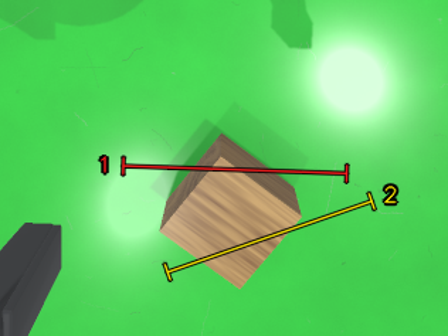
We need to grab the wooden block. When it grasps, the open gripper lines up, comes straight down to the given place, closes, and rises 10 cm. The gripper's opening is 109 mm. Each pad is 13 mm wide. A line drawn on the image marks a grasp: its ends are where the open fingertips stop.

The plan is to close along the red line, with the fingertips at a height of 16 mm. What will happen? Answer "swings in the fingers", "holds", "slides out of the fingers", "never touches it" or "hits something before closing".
slides out of the fingers
